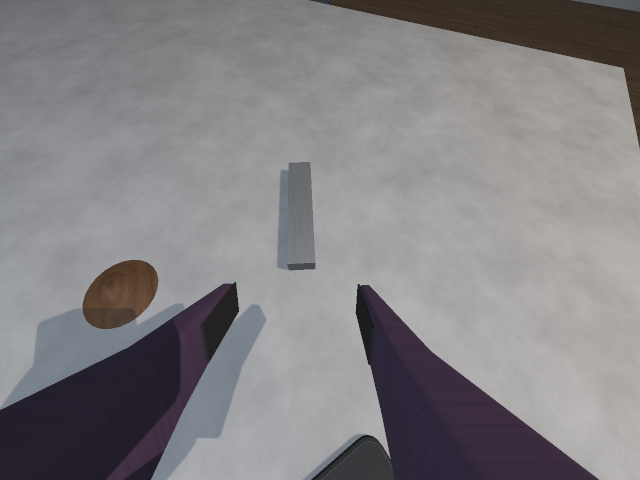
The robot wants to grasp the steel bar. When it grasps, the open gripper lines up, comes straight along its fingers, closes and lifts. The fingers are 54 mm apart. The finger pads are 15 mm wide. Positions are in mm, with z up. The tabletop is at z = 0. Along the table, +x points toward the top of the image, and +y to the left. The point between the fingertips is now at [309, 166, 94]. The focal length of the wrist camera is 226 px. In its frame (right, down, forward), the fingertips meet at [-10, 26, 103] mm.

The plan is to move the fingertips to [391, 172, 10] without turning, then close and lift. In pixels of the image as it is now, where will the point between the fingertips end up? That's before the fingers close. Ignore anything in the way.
[302, 232]

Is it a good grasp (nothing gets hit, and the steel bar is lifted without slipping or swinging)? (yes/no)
yes

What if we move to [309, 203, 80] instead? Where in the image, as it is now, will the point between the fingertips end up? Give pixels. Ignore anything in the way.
[228, 304]

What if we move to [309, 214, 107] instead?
[176, 289]

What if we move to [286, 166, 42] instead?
[302, 356]

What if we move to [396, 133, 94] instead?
[356, 160]

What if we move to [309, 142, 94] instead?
[350, 297]

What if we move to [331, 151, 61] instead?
[327, 275]

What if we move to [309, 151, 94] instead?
[330, 297]
